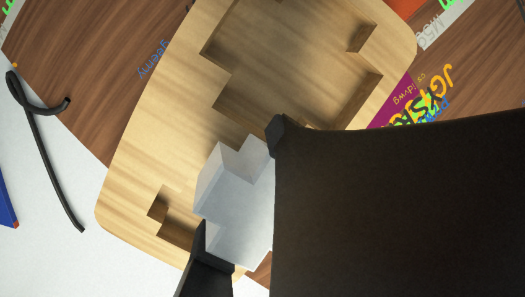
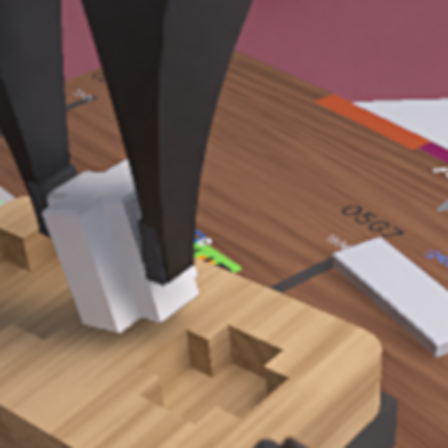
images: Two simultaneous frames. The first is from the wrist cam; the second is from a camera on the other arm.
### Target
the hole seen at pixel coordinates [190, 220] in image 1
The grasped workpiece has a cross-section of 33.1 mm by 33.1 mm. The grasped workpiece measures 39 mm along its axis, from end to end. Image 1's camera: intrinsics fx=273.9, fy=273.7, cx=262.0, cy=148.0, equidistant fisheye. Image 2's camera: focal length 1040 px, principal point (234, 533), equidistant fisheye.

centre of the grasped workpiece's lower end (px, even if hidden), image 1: (244, 178)
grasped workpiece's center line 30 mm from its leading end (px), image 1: (256, 206)
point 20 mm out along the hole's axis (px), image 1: (182, 248)
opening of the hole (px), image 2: (212, 371)
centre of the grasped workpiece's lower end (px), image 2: (141, 302)
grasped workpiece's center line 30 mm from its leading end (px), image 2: (111, 211)
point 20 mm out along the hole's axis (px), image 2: (206, 313)
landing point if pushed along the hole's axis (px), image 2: (143, 315)
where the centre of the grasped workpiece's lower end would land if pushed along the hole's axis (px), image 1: (244, 173)

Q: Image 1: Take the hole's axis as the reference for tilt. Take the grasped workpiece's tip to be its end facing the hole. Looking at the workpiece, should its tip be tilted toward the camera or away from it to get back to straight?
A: toward

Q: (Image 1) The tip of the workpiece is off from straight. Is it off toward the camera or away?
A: away

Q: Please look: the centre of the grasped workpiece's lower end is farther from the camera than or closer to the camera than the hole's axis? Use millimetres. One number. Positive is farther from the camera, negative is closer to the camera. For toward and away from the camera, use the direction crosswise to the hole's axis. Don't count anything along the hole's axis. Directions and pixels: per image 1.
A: -28.7

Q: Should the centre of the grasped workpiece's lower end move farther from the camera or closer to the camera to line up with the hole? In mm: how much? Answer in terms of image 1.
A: farther, 28.7 mm

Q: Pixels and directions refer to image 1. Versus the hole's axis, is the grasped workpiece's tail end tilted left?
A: no

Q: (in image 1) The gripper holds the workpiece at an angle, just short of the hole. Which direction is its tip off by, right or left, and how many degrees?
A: Left, 5 degrees

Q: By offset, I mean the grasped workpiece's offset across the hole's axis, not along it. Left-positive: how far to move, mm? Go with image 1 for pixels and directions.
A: 19.6 mm

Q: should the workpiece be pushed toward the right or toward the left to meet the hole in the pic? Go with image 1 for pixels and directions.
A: toward the left
